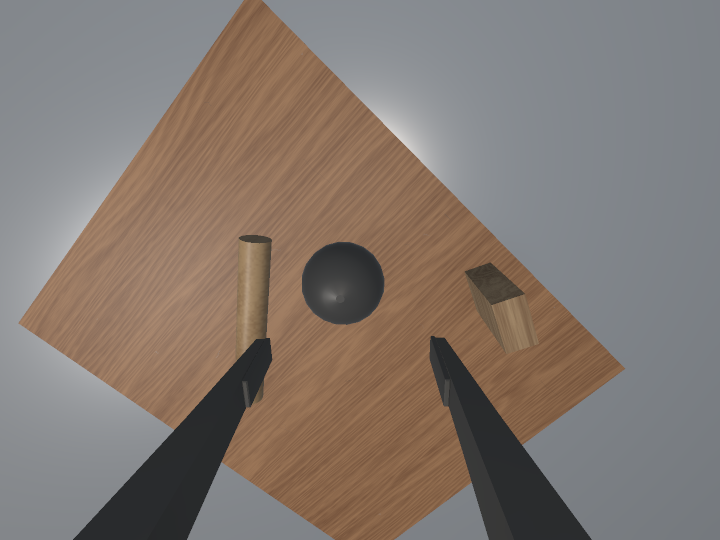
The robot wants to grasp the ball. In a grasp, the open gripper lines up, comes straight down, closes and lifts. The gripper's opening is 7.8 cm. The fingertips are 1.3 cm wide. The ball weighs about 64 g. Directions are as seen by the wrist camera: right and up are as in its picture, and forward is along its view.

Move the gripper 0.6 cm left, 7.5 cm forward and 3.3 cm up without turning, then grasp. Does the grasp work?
Yes.
